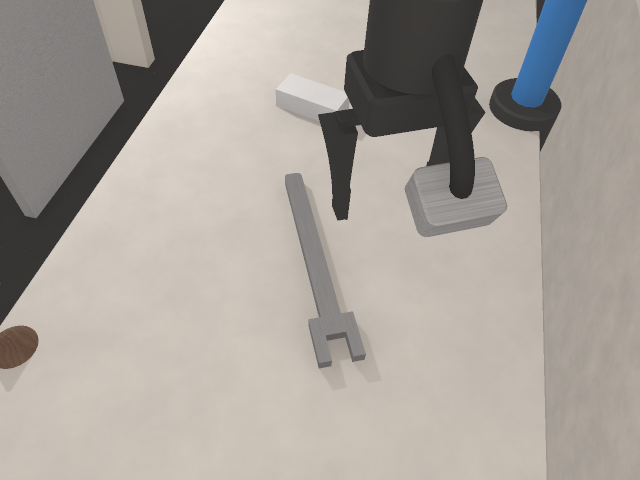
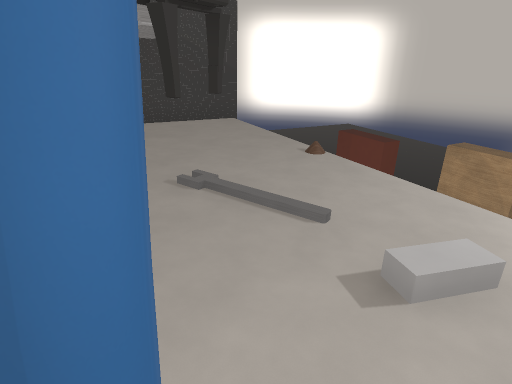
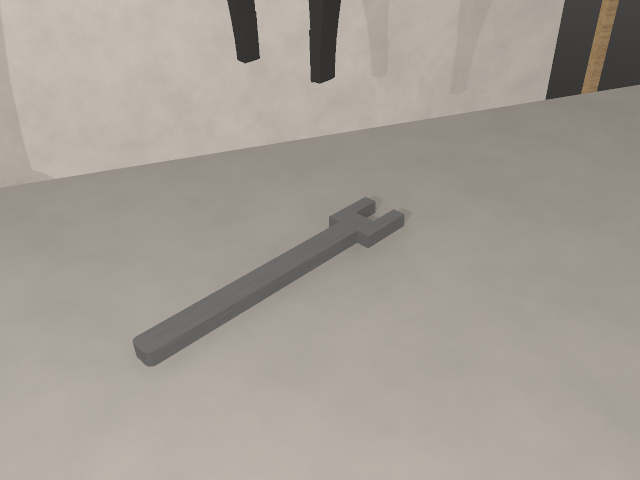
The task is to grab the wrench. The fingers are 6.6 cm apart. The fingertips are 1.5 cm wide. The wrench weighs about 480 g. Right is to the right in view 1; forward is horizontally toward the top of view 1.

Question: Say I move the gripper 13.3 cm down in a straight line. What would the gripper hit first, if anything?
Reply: The wrench
